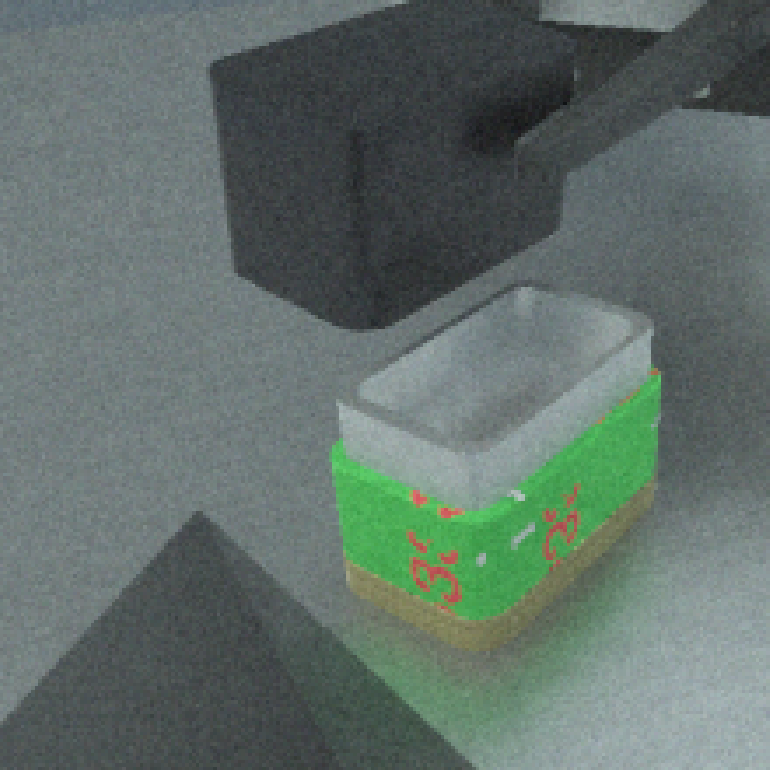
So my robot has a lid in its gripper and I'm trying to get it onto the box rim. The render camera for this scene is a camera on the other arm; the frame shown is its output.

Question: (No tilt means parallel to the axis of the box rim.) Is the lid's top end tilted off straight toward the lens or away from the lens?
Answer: Toward the lens, 4 degrees.
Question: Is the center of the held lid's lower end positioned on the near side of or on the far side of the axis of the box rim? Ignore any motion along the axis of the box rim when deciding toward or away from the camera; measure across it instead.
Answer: Far side
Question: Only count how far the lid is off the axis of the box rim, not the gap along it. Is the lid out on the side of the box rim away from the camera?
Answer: Yes
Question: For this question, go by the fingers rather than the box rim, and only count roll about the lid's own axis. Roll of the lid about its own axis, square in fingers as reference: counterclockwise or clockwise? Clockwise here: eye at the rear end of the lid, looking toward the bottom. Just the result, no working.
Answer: Clockwise
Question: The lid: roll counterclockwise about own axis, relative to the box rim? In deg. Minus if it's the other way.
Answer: -1
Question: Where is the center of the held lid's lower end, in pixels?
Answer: (406, 241)
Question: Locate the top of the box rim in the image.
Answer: (503, 356)
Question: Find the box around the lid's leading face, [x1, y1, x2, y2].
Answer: [214, 163, 577, 342]
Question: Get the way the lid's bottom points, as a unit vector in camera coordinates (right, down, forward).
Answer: [-0.08, 0.76, 0.65]
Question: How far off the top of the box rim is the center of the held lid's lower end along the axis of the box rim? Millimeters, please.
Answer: 8.4 mm
